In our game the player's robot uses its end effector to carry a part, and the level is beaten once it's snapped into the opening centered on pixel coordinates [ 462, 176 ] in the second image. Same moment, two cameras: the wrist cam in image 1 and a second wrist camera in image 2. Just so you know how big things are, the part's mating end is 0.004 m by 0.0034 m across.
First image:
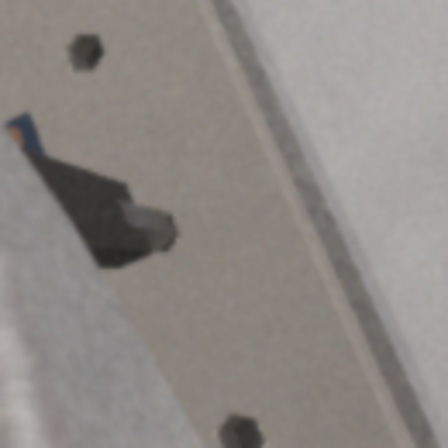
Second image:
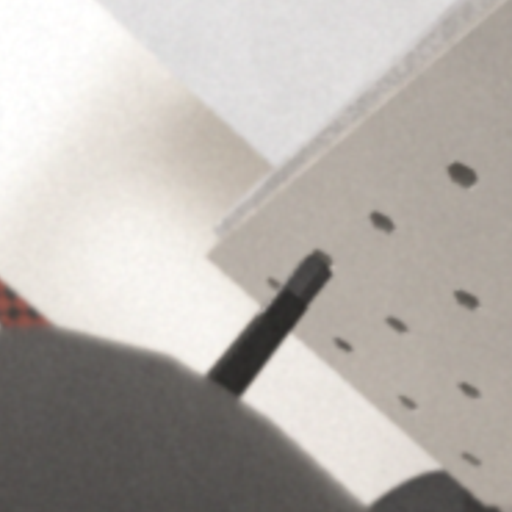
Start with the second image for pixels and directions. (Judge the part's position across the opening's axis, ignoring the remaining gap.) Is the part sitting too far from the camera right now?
No

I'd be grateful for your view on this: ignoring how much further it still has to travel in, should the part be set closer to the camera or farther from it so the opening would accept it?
farther

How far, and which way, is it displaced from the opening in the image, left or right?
6.3 mm left
